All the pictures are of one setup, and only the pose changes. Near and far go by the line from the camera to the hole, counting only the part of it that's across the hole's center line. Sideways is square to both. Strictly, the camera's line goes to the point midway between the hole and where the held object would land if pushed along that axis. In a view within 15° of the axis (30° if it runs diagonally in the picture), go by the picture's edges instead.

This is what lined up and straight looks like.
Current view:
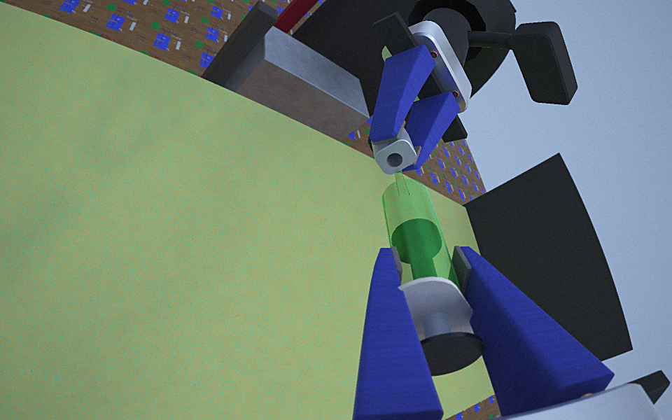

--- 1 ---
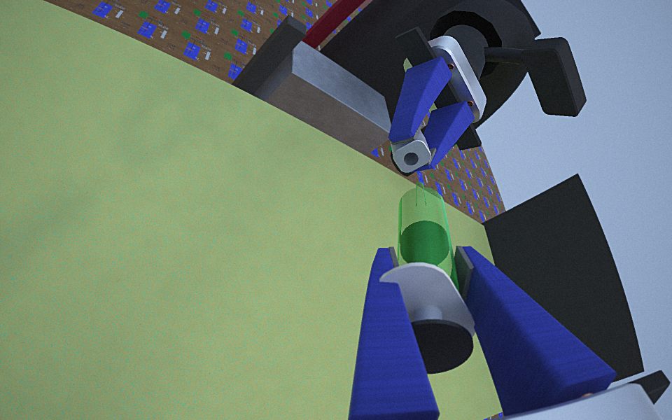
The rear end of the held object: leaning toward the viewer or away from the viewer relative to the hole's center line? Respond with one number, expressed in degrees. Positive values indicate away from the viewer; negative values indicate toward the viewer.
-5
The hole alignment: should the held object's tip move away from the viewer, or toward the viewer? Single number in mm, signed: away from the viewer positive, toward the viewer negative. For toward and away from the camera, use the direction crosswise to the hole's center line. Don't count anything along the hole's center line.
-0.9
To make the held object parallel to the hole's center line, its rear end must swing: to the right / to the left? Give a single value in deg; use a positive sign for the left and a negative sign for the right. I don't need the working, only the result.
-4
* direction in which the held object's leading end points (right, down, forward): [0.16, -0.53, 0.83]

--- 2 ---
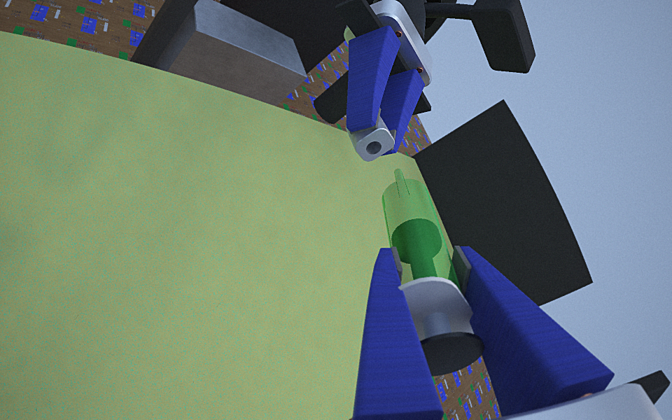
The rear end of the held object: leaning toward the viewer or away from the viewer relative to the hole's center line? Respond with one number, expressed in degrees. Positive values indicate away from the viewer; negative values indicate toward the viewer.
-11
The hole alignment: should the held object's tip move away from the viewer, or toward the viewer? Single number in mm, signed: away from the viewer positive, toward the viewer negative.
-3.5
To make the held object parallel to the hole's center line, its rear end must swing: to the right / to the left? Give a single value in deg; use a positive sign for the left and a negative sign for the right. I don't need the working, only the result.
-7
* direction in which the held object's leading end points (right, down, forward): [-0.01, -0.62, 0.78]

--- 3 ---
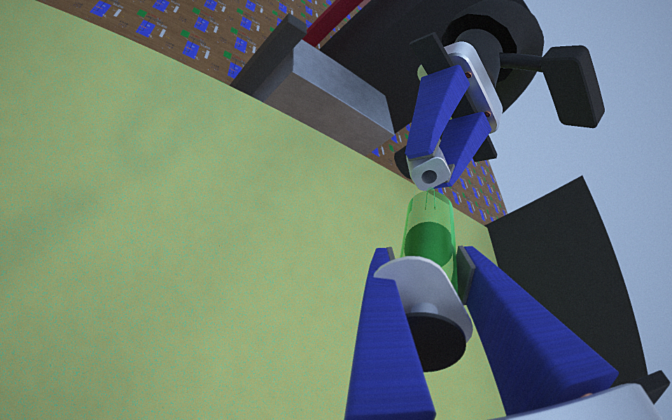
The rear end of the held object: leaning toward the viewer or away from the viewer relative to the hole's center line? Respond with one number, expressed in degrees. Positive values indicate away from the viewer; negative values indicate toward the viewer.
-10
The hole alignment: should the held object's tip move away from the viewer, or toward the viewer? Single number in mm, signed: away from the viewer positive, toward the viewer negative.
-1.1
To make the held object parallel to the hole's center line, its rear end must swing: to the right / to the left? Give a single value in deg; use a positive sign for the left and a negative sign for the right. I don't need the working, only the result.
-7
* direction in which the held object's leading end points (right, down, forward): [0.24, -0.48, 0.84]

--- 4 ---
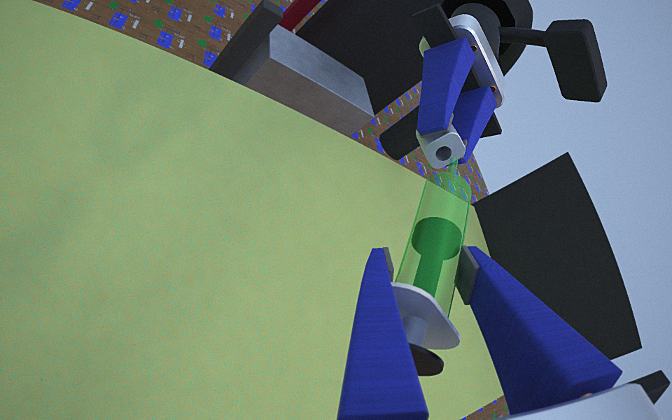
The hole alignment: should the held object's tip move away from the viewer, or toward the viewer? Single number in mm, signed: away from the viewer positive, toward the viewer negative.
0.6
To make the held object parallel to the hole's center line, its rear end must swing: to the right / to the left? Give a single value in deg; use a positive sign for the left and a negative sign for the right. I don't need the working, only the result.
-23
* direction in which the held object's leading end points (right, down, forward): [0.36, -0.70, 0.62]

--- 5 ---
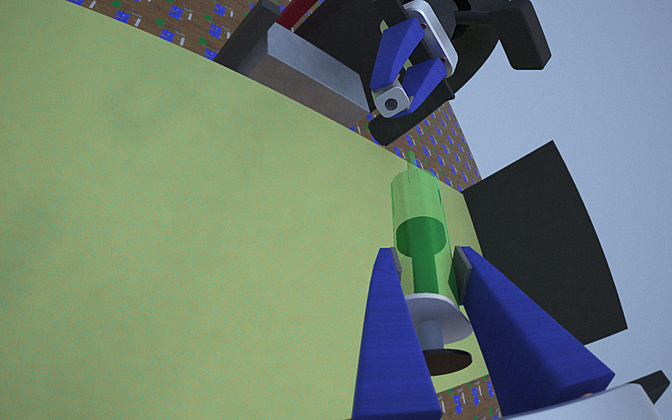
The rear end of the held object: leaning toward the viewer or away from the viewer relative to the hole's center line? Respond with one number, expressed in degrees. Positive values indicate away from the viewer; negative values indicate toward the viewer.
7
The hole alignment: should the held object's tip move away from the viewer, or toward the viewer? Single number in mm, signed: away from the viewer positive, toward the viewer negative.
0.0
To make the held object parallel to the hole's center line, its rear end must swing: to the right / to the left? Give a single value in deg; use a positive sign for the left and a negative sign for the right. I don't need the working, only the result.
-7
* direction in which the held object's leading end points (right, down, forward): [0.06, -0.75, 0.66]

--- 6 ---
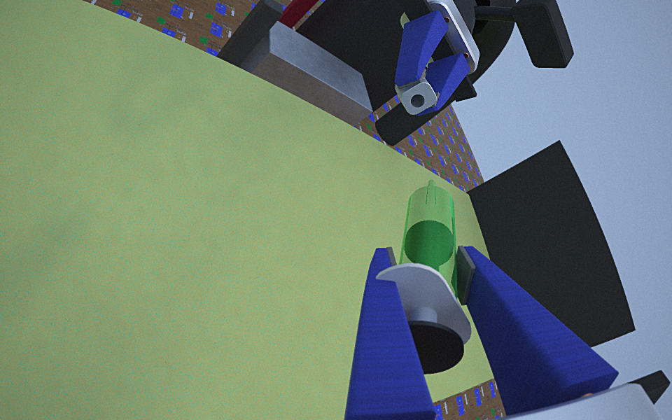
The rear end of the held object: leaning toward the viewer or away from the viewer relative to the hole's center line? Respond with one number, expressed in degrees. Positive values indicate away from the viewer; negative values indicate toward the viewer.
-11
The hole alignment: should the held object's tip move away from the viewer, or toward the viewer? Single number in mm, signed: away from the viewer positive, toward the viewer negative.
-21.7
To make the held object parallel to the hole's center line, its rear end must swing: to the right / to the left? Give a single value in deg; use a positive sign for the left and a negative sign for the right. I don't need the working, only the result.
-10
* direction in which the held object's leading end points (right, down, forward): [0.24, -0.54, 0.80]

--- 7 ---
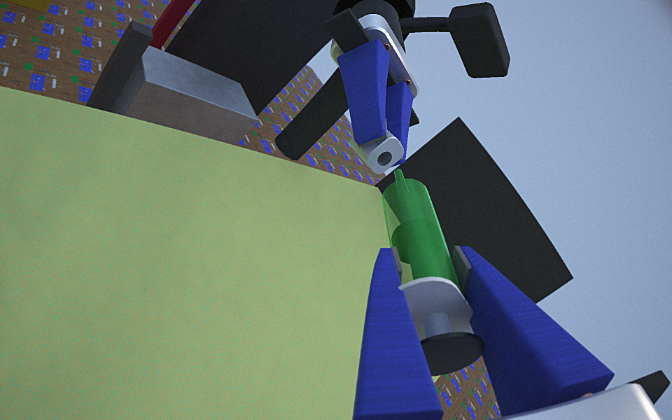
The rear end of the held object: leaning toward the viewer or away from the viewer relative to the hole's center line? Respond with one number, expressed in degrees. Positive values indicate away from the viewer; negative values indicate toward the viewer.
-15
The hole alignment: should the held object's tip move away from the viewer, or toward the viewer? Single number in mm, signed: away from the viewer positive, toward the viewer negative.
-1.7
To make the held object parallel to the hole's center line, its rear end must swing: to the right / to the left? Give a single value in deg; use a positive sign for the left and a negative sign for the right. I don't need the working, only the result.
-15
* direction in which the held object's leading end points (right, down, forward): [-0.01, -0.62, 0.78]
